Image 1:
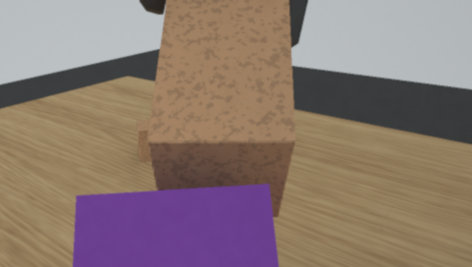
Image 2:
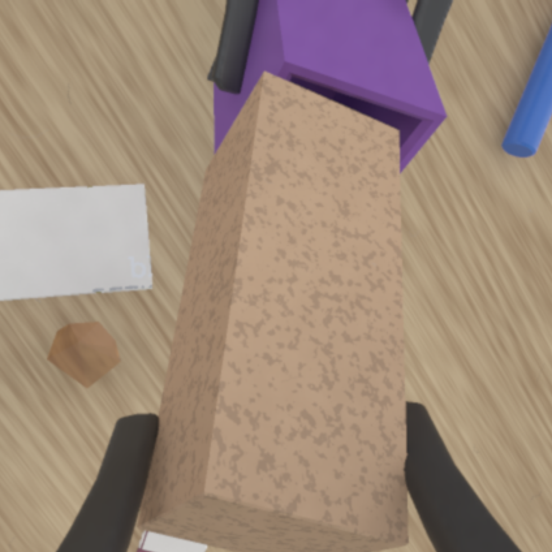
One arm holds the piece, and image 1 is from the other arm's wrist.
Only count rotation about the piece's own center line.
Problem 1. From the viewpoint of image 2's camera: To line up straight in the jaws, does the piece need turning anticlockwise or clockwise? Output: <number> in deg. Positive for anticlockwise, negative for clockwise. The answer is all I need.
+28
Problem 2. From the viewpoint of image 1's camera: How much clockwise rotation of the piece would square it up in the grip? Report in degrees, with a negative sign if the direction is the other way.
+28
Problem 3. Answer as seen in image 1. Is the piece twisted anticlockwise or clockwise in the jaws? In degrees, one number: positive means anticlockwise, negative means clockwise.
+28
